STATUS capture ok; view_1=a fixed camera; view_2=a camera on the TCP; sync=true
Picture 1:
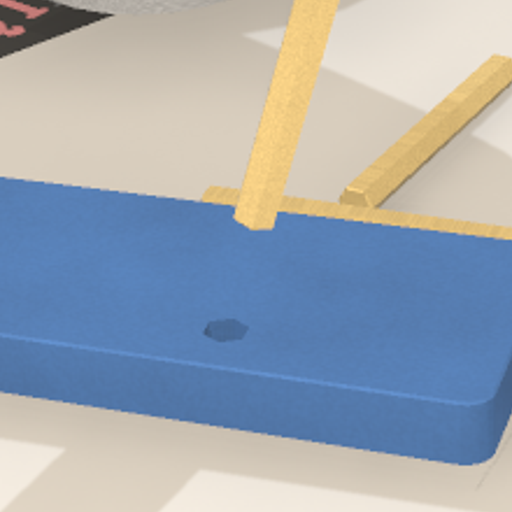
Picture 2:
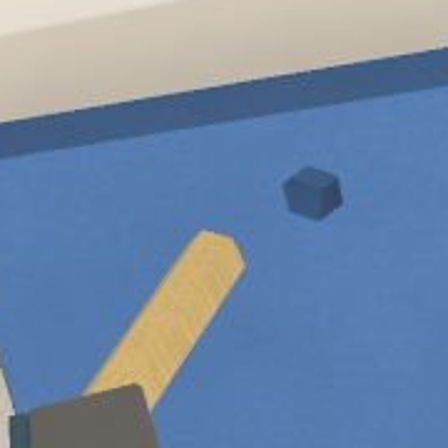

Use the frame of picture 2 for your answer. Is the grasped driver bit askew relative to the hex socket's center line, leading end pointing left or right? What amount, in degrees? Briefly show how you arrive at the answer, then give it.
Leading end at (216, 255)
10 mm back along its center line: (176, 314)
If it were straight, that would be at (204, 310)
The difference has a component of 27.8 px left
At about 11.29 px/mm, that's 27.8 / 11.29 = 2.5 mm
Its tail end leans asin(2.5 / 10) = 14° that way, so its leading end points right
=> 14° right

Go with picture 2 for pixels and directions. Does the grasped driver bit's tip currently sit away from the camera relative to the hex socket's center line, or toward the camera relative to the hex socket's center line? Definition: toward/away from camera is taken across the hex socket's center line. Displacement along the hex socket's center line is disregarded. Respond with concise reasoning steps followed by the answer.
Picture 2: leading end at (216, 255), hex socket at (312, 193)
Picture 1: leading end at (253, 219), hex socket at (225, 330)
Let g be the gap along the axis, d the offset away from picture 2's camera, and s the offset to the right in picture 2
s ≈ -8.1 mm
In picture 2 it looks 6.7 mm out along the axis: 0.47 g + 0.88 d + 0.04 s = 6.7
In picture 1 it looks 14.2 mm out along the axis: 0.86 g + 0.41 d + 0.32 s = 14.2
Solving: g = 21.1 mm, d = -3.3 mm
=> Toward

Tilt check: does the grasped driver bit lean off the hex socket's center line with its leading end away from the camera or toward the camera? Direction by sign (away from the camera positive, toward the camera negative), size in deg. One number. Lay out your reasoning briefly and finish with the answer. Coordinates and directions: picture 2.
Leading end at (216, 255)
10 mm back along its center line: (176, 314)
If it were straight, that would be at (204, 310)
The difference has a component of 10.0 px away from the camera
At about 9.56 px/mm, that's 10.0 / 9.56 = 1.0 mm
Its tail end leans asin(1.0 / 10) = 6° that way, so its leading end points toward the camera
=> -6

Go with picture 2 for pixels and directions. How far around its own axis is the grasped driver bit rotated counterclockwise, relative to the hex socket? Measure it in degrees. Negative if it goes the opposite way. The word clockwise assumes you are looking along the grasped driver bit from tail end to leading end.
11
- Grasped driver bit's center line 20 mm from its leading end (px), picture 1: (290, 89)
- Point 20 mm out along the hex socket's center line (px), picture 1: (220, 201)
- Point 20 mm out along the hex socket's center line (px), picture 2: (298, 294)
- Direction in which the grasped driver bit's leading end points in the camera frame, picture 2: [0.44, -0.57, 0.69]
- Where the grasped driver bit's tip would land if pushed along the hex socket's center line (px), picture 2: (238, 150)
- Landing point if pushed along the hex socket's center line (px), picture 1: (258, 360)

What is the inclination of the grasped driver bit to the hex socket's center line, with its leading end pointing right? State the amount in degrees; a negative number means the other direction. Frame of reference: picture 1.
-15
